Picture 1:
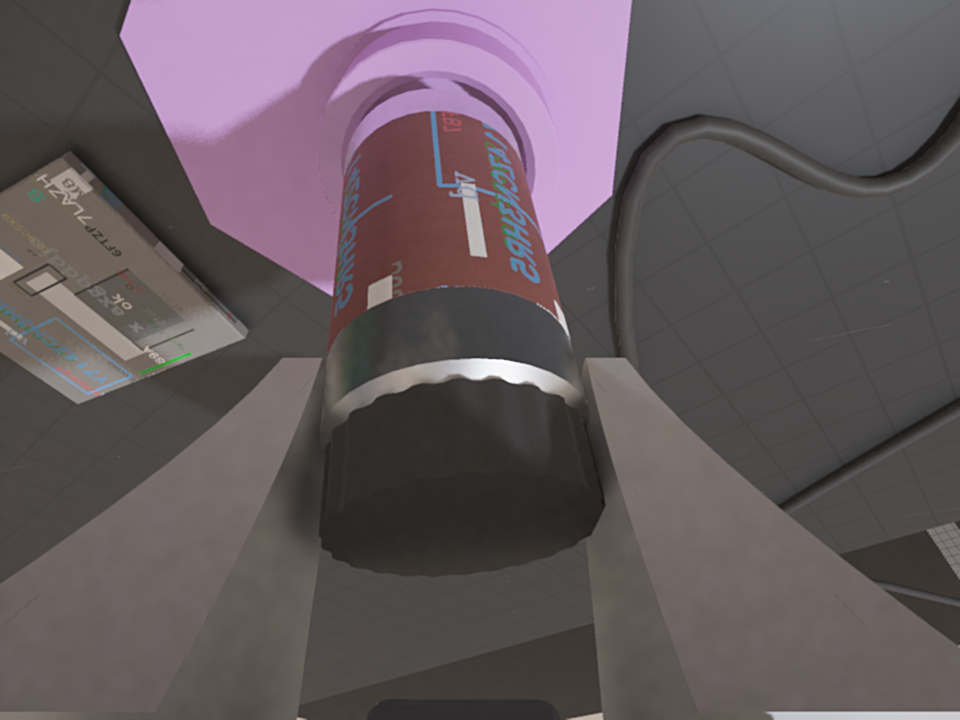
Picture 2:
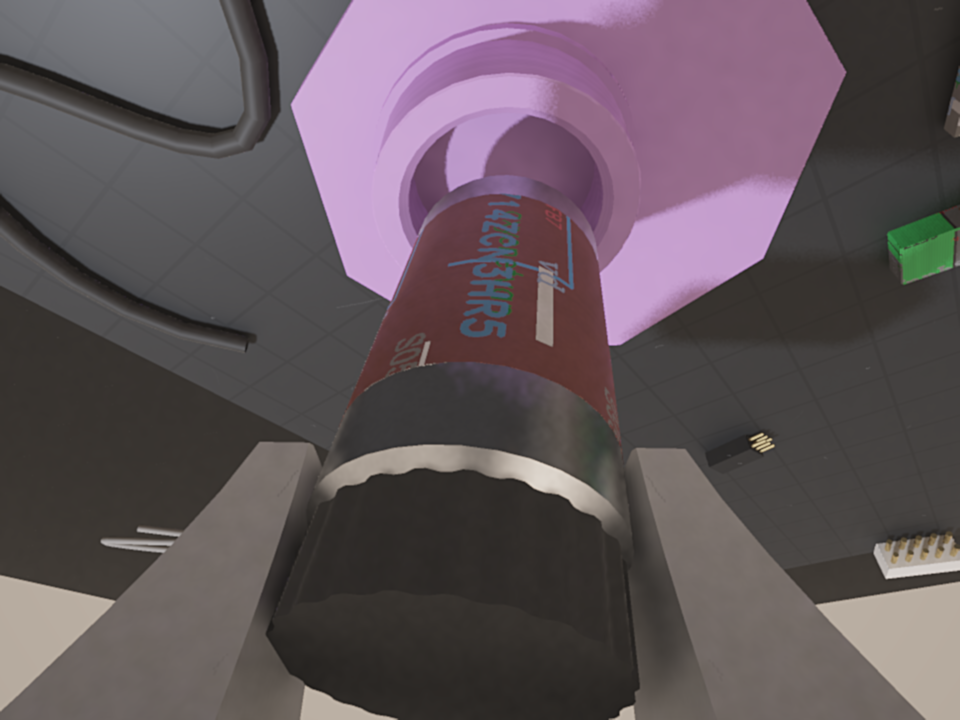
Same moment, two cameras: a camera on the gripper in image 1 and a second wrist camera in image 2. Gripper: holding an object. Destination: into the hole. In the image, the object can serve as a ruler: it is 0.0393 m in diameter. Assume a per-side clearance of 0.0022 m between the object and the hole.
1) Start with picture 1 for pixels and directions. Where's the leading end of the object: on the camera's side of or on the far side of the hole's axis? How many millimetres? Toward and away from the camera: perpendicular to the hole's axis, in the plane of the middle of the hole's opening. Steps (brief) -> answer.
Picture 1: leading end at [434, 172], hole at [438, 176]
Picture 2: leading end at [506, 259], hole at [505, 214]
Let g be the gap along the axis, d the offset away from picture 1's camera, and s the offset to the right in picture 1
s ≈ -1.2 mm
In picture 1 it looks -0.9 mm out along the axis: 0.42 g + 0.91 d + 0.01 s = -0.9
In picture 2 it looks 9.5 mm out along the axis: 0.57 g - 0.79 d - 0.23 s = 9.5
Solving: g = 9.0 mm, d = -5.2 mm
=> 5.2 mm to the camera's side
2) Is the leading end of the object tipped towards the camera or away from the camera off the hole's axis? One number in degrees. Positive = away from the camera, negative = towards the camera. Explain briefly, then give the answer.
Leading end at [434, 172]
50 mm back along its center line: [449, 339]
If it were straight, that would be at [414, 307]
The difference has a component of 30.0 px away from the camera
At about 4.64 px/mm, that's 30.0 / 4.64 = 6.5 mm
Its back end leans asin(6.5 / 50) = 7° that way, so its leading end points towards the camera
=> -7
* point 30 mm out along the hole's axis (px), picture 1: [430, 240]
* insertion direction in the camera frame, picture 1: [0.00, -0.69, 0.72]
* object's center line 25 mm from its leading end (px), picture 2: [496, 327]
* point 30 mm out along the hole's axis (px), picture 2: [509, 308]
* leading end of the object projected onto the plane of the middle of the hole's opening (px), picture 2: [505, 234]
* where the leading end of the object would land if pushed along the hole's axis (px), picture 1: [436, 155]
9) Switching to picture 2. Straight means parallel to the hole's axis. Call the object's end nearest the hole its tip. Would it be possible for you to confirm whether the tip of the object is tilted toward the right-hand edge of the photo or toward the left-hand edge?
It is tilted toward the right-hand edge.
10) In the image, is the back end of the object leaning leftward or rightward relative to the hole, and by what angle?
Leftward, 5°
